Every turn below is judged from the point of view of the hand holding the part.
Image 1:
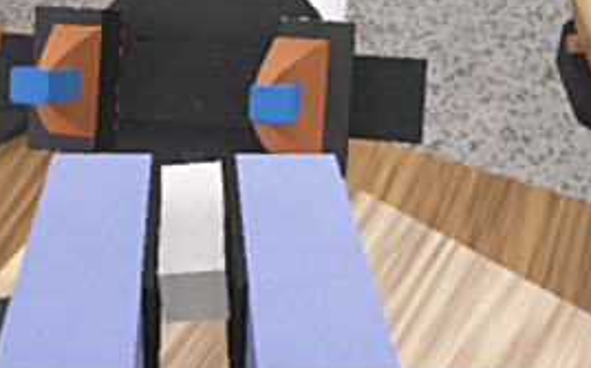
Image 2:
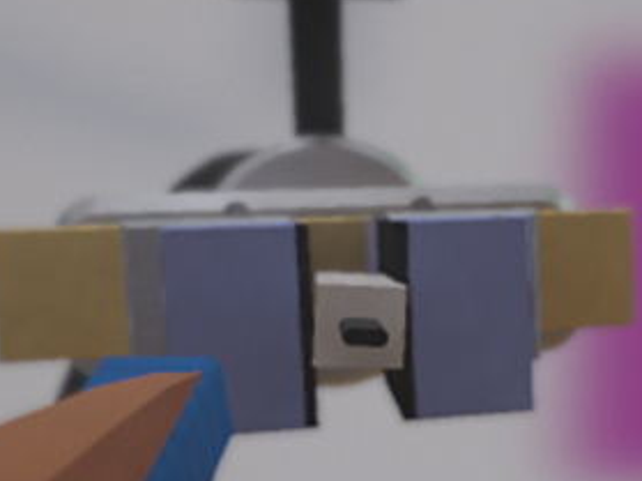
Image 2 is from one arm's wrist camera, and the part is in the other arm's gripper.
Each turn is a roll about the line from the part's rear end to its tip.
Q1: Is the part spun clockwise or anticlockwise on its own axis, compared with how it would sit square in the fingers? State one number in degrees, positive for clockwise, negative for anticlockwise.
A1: -5
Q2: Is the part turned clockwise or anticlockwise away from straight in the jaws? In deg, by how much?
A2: 5° anticlockwise
